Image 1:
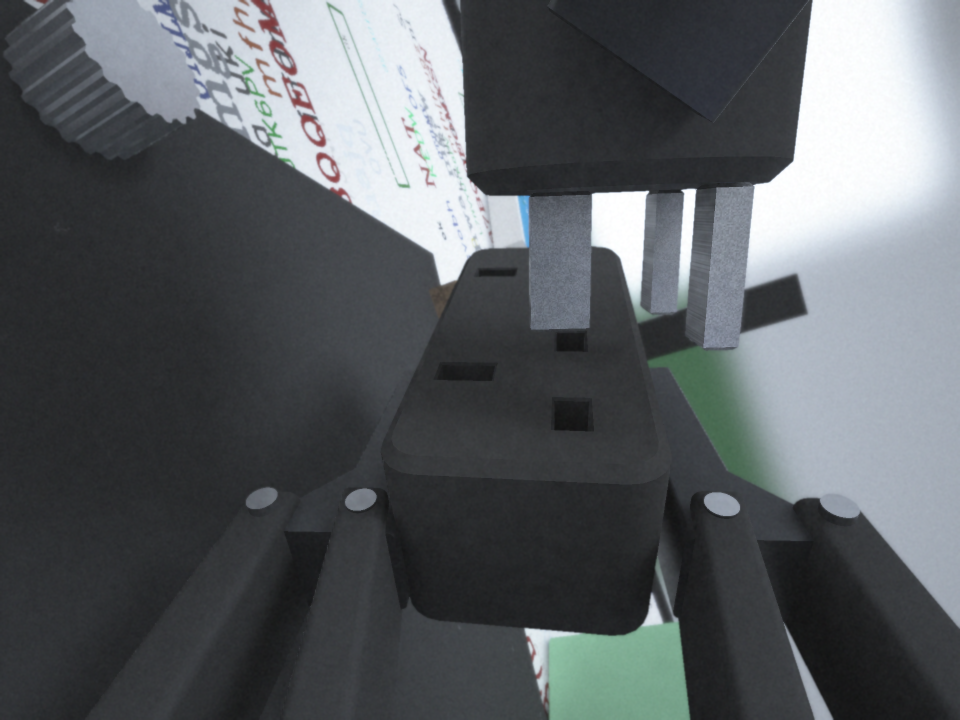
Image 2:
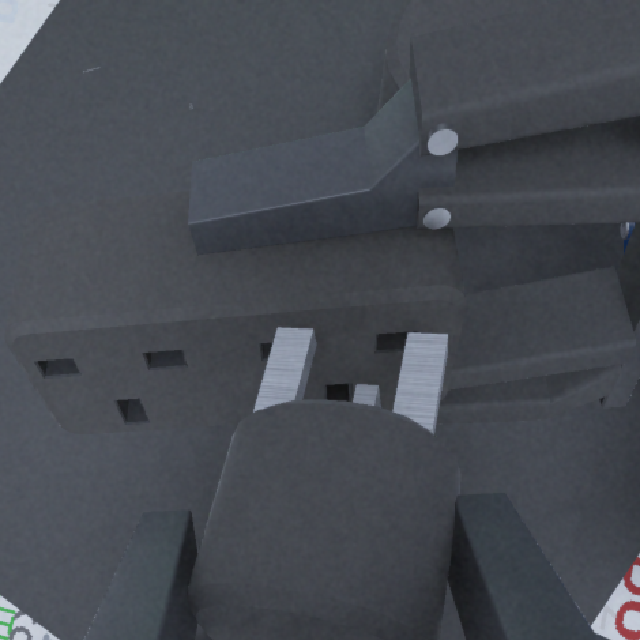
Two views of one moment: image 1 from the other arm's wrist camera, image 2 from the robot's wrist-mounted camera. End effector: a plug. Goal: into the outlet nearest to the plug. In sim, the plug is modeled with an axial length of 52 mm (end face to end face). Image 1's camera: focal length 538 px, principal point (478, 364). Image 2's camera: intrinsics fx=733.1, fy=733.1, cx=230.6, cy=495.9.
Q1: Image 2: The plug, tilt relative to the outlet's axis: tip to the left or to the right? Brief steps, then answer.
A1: Tip at (366, 371)
30 mm back along its center line: (333, 520)
If it were straight, that would be at (381, 523)
The difference has a component of 47.1 px to the left
At about 6.3 px/mm, that's 47.1 / 6.3 = 7.5 mm
Its back end leans asin(7.5 / 30) = 14° that way, so its tip points to the right
Answer: right
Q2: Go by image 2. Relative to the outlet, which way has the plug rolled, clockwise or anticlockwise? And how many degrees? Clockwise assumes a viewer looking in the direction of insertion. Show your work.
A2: Across its tip, its midline runs from (290, 366) to (448, 375)
Matched to the outlet, that would run from (288, 361) to (447, 381)
So it's rolled about 7° anticlockwise
Answer: 7° anticlockwise
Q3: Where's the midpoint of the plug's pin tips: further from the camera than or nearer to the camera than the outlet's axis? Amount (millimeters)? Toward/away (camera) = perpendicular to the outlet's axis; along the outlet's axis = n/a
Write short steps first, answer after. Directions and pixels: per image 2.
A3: Image 2: tip at (366, 371), outlet at (338, 376)
Image 1: tip at (612, 327), outlet at (511, 371)
Let g be the gap along the axis, d the offset away from image 2's camera, and s the offset to the right in image 2
s ≈ 5.3 mm
In image 2 it looks -0.5 mm out along the axis: 0.81 g + 0.59 d - 0.01 s = -0.5
In image 1 it looks 14.4 mm across the axis (right is positive): -1.0 d - 0.04 s = 14.4
Solving: g = 10.1 mm, d = -14.6 mm
Answer: 14.6 mm nearer
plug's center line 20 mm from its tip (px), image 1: (617, 178)
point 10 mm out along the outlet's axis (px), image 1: (509, 315)
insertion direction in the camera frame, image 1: [0.06, 0.86, 0.50]
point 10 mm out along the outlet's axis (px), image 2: (341, 417)
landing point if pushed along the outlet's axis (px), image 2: (361, 326)
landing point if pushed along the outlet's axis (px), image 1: (607, 388)
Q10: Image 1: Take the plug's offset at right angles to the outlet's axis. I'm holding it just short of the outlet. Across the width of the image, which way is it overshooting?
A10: To the right.
